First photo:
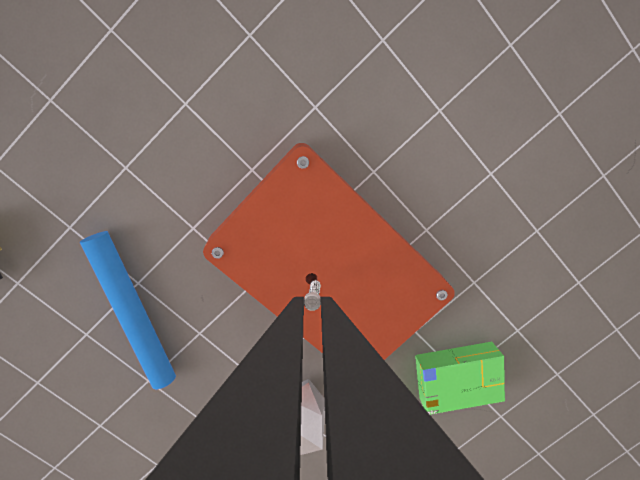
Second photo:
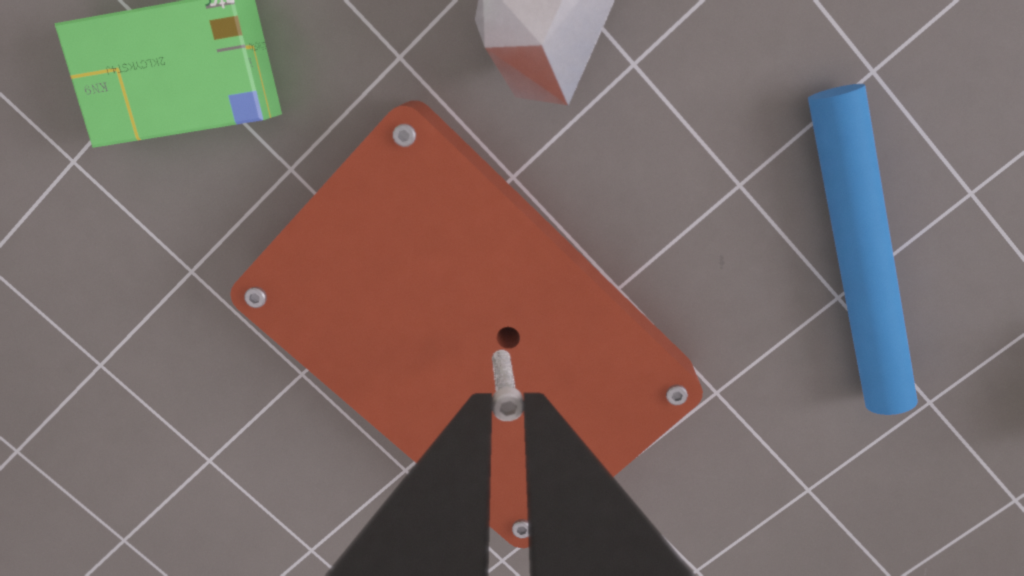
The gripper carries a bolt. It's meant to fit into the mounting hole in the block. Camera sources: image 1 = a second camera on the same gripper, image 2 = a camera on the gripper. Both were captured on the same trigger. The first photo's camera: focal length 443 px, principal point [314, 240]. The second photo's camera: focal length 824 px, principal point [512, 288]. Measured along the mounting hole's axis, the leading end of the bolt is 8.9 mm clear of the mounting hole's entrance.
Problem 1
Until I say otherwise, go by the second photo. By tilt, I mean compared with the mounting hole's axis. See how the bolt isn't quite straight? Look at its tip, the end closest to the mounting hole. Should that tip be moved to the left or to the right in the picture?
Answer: Right
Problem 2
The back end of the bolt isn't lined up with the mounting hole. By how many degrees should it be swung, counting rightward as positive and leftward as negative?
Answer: -8°
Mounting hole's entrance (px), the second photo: [508, 337]
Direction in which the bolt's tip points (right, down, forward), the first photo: [0.06, -0.21, 0.97]
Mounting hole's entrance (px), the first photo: [311, 278]
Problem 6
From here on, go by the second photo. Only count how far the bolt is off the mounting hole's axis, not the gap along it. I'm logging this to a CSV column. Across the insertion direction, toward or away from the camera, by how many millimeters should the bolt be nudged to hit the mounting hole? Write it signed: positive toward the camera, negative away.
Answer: 1.3
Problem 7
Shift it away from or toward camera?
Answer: Toward
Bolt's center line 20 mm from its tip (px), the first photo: [312, 302]
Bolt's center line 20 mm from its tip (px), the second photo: [508, 406]
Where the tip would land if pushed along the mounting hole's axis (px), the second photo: [503, 342]
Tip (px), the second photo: [501, 357]
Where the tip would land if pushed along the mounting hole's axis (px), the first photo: [314, 276]
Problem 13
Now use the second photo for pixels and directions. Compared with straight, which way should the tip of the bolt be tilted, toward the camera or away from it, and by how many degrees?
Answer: Away from the camera, 5°
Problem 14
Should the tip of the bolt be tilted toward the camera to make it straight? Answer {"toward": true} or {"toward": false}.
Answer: {"toward": false}
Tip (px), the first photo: [315, 284]
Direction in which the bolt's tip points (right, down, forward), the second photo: [-0.08, -0.40, 0.91]
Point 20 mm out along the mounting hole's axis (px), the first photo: [314, 299]
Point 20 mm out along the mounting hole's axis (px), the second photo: [503, 373]
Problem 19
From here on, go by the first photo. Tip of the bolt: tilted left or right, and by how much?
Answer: Right by 6°
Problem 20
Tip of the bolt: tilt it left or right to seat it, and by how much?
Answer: Left by 6°
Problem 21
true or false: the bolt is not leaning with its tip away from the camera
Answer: false
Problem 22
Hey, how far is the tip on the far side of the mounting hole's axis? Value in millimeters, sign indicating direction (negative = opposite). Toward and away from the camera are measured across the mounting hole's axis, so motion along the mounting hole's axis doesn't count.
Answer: -1.0
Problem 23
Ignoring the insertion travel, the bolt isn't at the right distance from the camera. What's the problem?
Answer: It's too close to the camera.
